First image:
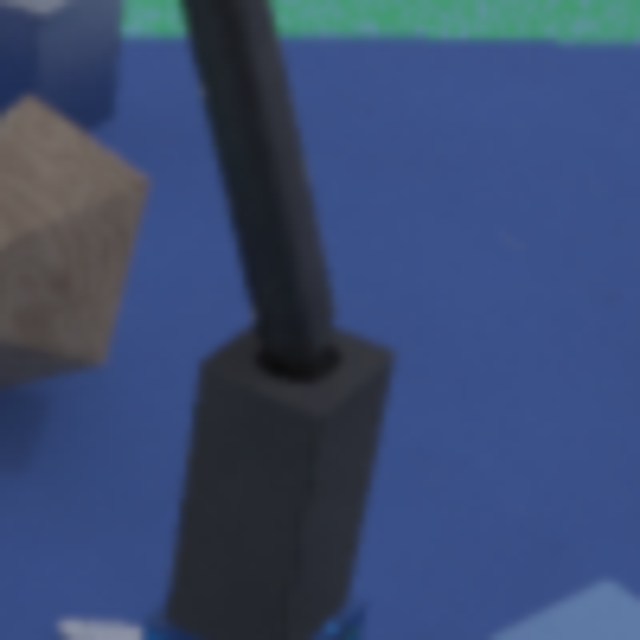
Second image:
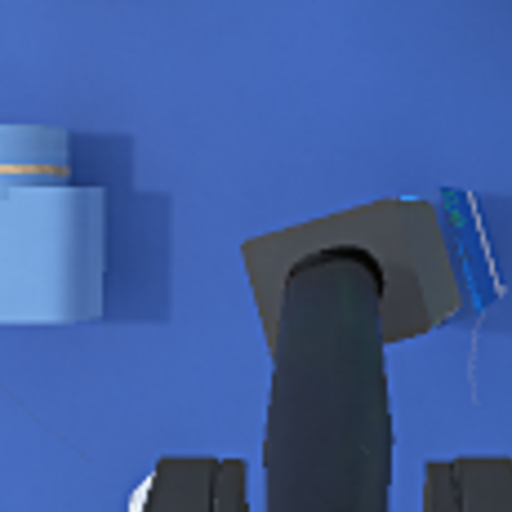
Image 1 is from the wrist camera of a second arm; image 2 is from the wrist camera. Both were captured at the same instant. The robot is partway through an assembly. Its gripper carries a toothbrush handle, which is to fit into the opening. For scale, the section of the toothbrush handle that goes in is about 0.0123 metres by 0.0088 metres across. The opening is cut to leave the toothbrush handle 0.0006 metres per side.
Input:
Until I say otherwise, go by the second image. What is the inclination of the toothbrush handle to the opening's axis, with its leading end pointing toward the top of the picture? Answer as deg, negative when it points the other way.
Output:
+14
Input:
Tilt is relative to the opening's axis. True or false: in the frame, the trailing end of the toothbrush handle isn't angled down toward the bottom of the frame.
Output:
False
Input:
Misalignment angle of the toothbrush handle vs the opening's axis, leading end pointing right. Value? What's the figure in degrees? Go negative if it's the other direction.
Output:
-11
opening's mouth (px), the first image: (299, 358)
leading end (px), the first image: (301, 350)
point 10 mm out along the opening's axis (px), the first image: (309, 290)
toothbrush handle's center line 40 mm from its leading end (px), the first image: (239, 60)
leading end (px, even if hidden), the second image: (329, 287)
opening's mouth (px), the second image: (334, 286)
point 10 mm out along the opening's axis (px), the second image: (318, 290)
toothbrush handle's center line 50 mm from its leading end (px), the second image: (327, 454)
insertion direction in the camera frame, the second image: [0.22, 0.03, 0.97]
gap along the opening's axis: 1 mm
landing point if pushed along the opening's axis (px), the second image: (331, 286)
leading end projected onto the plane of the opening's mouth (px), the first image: (300, 357)
